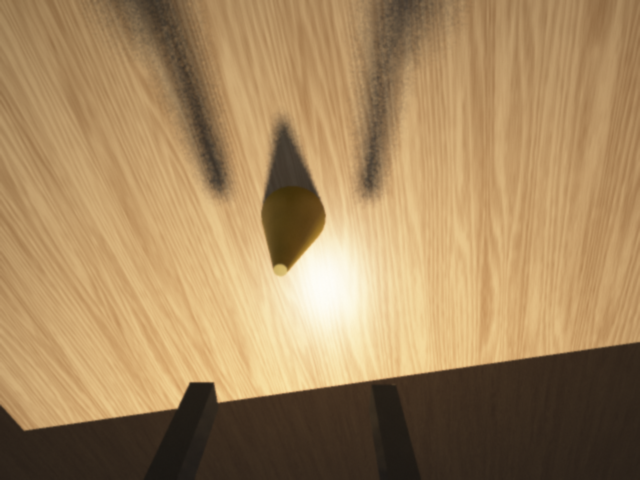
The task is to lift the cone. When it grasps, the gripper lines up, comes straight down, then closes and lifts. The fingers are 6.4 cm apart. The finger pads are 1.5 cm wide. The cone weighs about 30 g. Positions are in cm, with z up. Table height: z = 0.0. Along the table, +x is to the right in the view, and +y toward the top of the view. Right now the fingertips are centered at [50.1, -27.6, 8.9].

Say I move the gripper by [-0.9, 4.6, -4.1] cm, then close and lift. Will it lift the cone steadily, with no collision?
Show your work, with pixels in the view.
Open fingertips: [211, 251] and [344, 253]
Their height above the table: 4.8 cm
Way in: clear.
The fingers overlap it by 1.9 cm from their tips.
Width at the pads: 1.4 cm
Once gripped, the pads press on it about 15° from head-on.
Weight: about 30 g
Center of mass: [290, 229], 0.0 cm horizontally from the middle of where it's gripped
The pads can hold that.
Answer: Yes.

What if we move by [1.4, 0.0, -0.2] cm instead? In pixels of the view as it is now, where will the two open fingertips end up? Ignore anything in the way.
[251, 388] and [401, 390]

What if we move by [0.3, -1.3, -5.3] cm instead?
[252, 331] and [359, 333]

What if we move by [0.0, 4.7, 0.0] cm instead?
[199, 300] and [378, 303]
